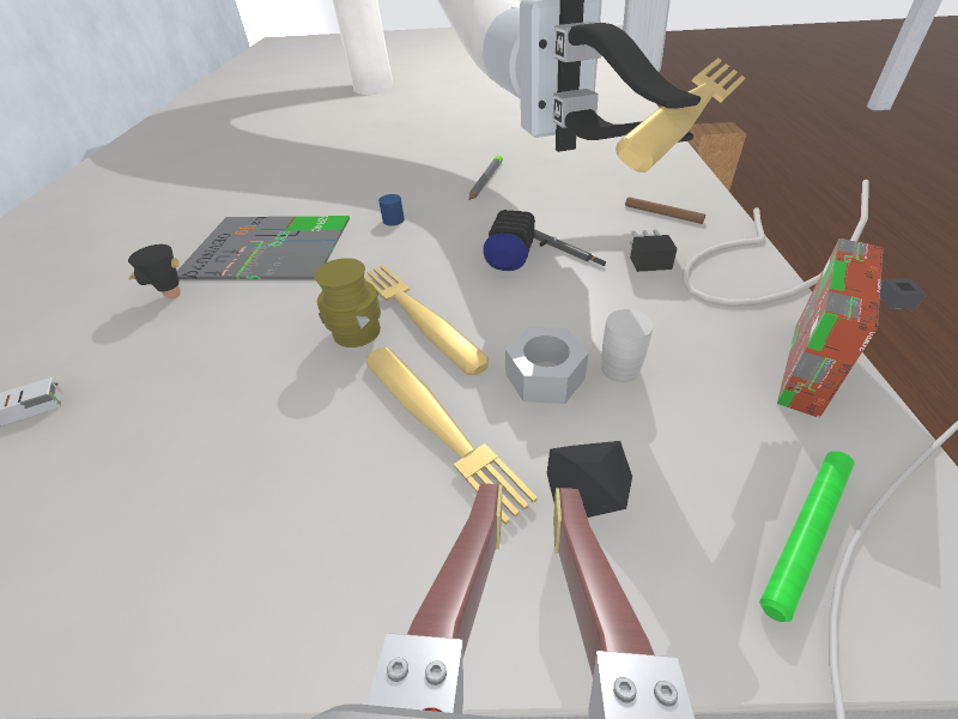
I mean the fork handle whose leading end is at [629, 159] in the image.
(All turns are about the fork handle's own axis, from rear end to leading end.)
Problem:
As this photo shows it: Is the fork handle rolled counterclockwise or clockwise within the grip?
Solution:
Clockwise
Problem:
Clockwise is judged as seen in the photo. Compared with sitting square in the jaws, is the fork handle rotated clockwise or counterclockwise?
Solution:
Clockwise
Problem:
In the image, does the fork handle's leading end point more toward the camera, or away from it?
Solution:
Toward
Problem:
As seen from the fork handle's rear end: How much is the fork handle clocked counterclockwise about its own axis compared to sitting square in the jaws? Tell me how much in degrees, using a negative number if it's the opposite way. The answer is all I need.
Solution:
29
